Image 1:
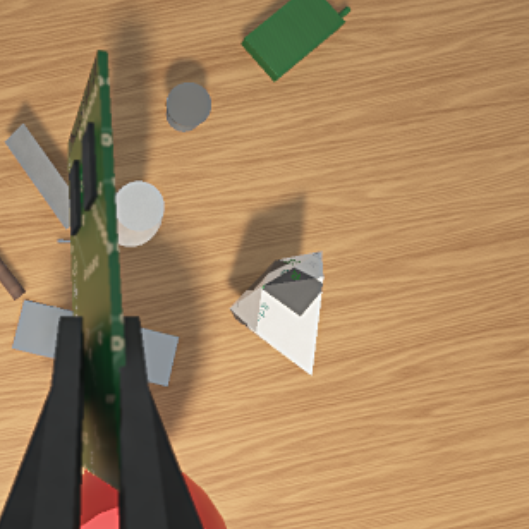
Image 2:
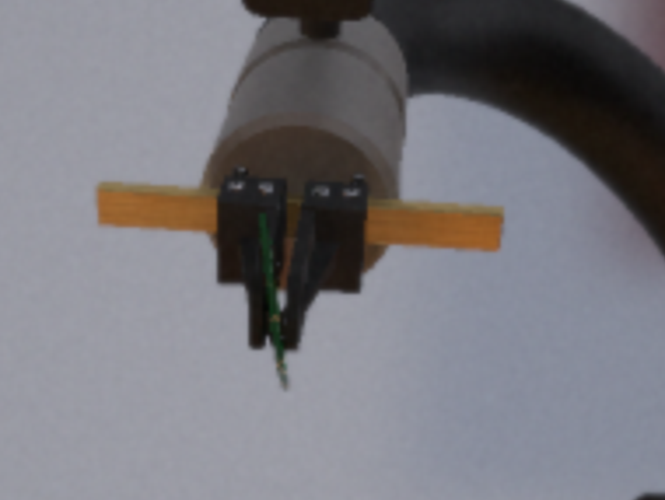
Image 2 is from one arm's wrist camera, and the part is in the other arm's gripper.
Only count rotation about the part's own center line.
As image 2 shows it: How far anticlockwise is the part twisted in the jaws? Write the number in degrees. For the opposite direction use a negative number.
12
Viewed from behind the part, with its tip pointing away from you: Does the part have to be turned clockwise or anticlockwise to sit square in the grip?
Anticlockwise
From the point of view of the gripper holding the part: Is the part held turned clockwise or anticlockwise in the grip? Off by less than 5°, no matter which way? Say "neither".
Clockwise
